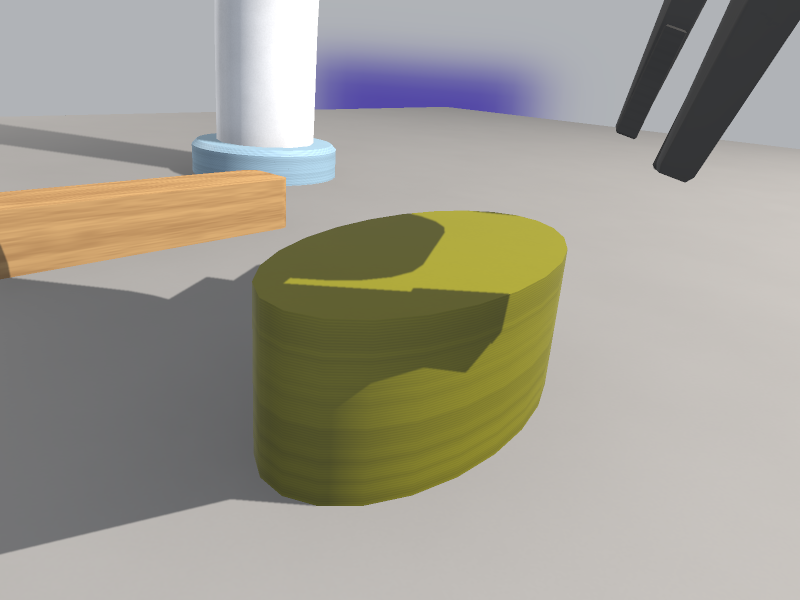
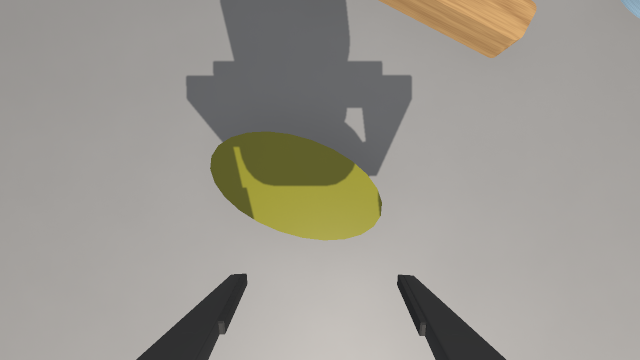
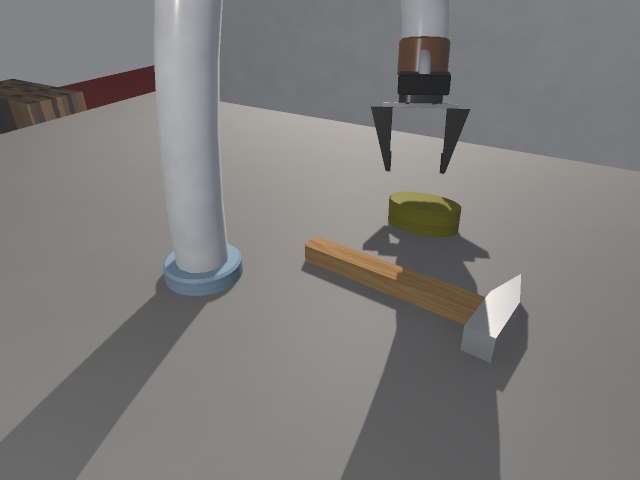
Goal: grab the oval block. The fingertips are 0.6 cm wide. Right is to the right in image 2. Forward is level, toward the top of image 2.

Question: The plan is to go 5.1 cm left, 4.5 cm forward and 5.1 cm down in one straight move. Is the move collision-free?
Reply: No.
